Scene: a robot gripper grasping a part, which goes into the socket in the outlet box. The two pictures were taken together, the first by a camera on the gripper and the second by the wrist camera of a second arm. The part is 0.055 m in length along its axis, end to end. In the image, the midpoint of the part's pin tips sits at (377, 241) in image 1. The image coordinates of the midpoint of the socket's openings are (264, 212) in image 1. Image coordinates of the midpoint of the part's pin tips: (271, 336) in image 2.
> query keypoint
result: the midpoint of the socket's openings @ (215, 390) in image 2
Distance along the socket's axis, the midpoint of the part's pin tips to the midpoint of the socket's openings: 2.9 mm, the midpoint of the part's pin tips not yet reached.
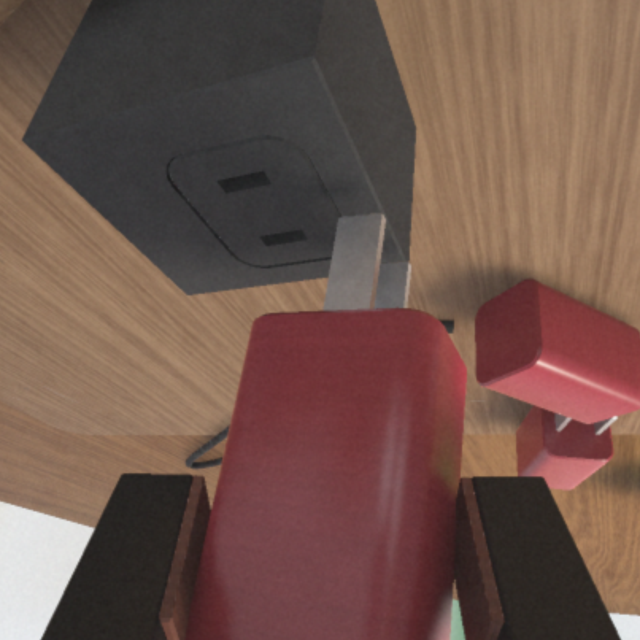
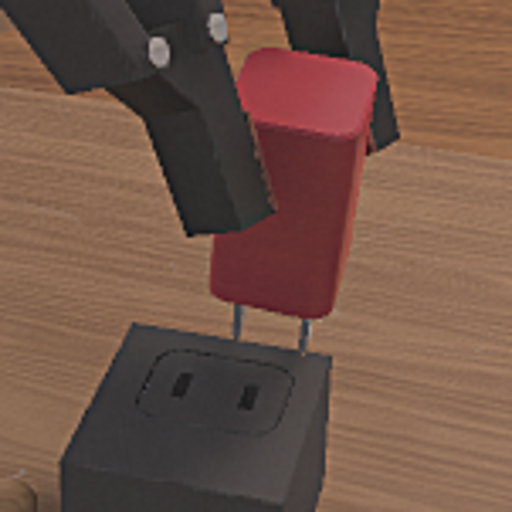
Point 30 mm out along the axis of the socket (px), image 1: (225, 402)
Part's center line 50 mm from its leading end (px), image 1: (324, 623)
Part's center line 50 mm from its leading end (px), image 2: (298, 115)
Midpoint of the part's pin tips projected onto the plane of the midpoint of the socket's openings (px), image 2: (270, 348)
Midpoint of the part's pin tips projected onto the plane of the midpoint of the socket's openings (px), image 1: (378, 225)
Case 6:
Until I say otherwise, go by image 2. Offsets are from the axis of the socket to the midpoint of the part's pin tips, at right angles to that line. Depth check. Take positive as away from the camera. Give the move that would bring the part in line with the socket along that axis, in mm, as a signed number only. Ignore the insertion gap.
-13.4
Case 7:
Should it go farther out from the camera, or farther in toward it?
Farther in toward the camera, 13.4 mm.
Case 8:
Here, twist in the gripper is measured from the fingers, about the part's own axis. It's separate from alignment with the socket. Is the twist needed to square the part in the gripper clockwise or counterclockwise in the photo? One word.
clockwise
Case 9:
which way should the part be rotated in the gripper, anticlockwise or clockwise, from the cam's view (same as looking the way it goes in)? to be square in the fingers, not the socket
clockwise
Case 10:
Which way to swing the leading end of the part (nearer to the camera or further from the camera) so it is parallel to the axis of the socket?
Nearer
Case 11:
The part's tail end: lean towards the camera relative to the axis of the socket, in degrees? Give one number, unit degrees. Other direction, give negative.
5
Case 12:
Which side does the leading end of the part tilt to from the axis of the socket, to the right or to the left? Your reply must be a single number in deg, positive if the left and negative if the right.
4
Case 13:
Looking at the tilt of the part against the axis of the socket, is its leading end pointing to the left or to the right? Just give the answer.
Left
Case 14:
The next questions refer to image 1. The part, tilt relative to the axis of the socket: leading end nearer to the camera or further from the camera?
Nearer
